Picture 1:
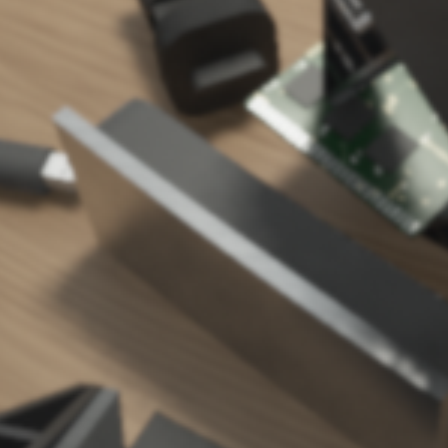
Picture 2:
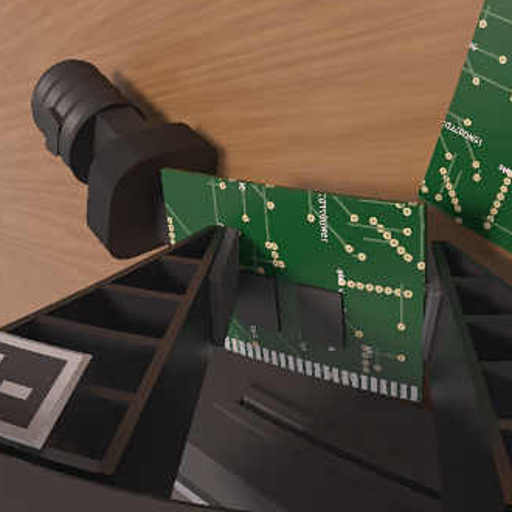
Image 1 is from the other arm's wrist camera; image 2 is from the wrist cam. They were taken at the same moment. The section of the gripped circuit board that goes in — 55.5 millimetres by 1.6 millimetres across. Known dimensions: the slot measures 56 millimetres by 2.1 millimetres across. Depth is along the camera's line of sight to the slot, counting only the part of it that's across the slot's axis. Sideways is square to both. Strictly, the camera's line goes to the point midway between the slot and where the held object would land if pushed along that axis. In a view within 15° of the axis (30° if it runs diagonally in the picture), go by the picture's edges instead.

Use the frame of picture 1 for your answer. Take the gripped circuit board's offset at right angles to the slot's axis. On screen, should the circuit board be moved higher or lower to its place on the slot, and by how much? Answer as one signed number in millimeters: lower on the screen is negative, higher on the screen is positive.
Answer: -7.5 mm
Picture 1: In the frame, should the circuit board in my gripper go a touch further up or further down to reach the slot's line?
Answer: down
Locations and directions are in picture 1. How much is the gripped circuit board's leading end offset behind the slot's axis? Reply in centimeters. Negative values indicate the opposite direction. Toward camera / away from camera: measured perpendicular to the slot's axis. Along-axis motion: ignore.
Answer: 0.32
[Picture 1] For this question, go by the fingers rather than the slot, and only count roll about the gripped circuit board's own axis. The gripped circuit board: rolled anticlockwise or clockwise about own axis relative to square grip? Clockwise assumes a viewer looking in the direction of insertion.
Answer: clockwise
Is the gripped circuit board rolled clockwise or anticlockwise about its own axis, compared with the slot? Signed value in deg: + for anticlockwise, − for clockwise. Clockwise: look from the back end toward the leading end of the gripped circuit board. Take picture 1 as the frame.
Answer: 11
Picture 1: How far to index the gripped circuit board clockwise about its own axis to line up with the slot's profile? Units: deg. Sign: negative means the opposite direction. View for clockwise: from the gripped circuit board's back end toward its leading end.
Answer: 11
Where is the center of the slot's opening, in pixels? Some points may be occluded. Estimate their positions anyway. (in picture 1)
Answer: (297, 239)
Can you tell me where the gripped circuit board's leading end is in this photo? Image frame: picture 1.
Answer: (325, 170)
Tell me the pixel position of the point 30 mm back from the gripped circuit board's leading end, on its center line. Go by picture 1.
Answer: (399, 102)
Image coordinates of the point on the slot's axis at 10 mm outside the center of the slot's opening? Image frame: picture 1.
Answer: (324, 213)
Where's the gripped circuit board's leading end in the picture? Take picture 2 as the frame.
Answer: (293, 368)
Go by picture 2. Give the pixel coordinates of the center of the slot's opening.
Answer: (331, 447)
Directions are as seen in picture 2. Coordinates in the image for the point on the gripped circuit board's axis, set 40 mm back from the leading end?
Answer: (276, 191)
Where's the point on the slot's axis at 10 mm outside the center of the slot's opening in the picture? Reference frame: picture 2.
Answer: (329, 415)
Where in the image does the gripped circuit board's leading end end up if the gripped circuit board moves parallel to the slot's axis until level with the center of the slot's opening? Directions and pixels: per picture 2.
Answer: (300, 435)
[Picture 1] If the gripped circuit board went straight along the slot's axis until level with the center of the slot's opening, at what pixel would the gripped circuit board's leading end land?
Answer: (271, 220)
